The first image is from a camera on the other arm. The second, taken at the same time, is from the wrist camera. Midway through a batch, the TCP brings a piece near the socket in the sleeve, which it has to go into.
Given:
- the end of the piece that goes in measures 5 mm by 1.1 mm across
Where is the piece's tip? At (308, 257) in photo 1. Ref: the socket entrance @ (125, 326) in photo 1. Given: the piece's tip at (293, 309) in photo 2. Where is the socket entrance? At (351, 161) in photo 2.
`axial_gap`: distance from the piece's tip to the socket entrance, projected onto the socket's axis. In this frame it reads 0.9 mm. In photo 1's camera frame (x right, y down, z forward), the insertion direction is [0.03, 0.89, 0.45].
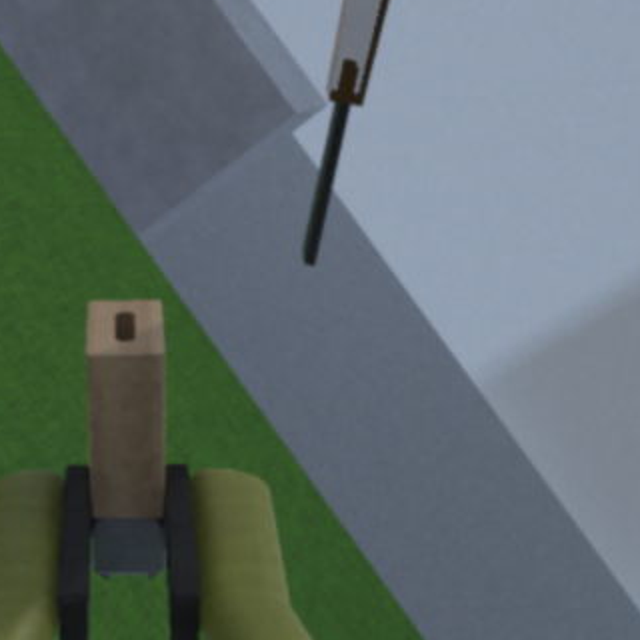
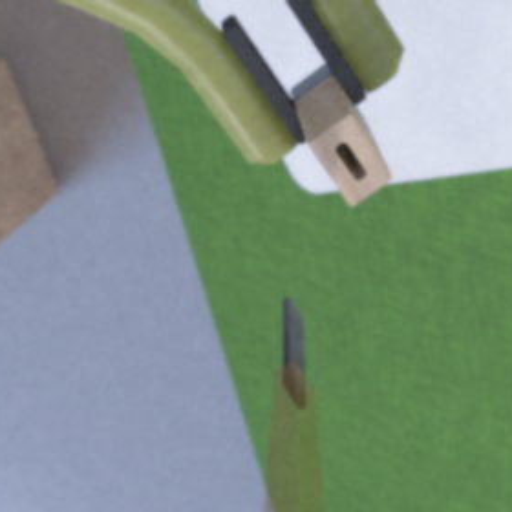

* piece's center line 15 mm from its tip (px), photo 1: (342, 103)
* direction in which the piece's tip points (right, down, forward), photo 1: [-0.14, 0.91, 0.39]
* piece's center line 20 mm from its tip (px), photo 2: (294, 402)
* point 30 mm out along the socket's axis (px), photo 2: (391, 261)
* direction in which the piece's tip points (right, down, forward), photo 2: [0.03, -0.71, 0.70]
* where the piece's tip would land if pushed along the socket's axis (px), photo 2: (292, 307)
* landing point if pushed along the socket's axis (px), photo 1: (308, 265)
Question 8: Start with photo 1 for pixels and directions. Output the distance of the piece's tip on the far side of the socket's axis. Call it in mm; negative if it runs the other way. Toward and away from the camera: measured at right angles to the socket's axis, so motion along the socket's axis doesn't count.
14.0
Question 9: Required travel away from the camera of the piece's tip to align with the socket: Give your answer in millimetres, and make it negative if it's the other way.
-14.0
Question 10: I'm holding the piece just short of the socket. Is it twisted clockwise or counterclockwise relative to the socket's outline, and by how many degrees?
Clockwise, 6.9 degrees.
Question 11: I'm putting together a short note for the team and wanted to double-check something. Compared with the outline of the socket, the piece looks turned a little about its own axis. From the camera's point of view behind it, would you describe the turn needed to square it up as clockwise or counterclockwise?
Counterclockwise
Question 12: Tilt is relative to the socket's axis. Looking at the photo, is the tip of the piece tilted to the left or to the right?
To the left.
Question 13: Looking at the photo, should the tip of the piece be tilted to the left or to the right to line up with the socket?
To the right.
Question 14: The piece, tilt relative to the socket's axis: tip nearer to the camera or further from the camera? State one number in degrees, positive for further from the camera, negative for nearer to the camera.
-4.4
